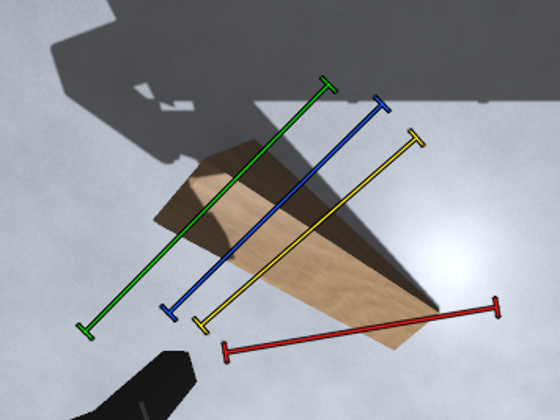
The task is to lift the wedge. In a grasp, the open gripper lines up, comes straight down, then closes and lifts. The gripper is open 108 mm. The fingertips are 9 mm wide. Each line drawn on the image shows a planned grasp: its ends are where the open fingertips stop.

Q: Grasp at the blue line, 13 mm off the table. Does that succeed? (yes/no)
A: yes
